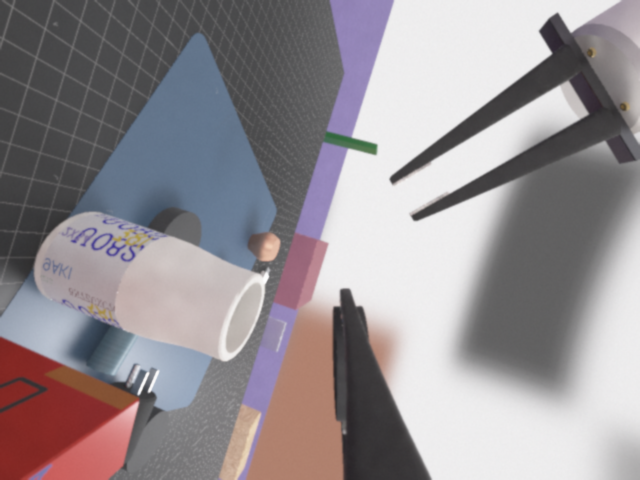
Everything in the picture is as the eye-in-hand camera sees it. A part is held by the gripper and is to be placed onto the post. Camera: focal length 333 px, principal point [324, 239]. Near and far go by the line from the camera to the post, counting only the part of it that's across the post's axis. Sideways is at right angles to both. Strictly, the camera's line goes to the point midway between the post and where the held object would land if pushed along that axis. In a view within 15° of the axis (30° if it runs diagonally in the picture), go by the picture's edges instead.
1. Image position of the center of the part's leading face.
[334, 360]
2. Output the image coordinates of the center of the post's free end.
[245, 317]
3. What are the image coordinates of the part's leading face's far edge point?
[332, 360]
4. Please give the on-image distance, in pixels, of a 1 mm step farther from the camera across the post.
0.6
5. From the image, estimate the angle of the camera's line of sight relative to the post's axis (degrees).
71.9°
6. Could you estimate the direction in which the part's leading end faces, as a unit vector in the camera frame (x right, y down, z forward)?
[-1.00, 0.01, -0.01]
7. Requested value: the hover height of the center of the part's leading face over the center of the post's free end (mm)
50 mm
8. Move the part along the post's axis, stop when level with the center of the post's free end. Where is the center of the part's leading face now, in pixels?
[237, 324]
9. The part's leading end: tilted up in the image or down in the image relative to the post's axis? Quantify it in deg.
down, 20.5°
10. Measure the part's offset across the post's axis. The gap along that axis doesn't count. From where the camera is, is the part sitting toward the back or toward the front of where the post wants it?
front
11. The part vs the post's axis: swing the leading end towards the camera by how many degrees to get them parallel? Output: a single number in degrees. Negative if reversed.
-4.5
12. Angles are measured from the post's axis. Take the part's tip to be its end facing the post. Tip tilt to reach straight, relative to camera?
4.5° away from the camera.
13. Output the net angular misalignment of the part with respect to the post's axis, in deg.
21.0°
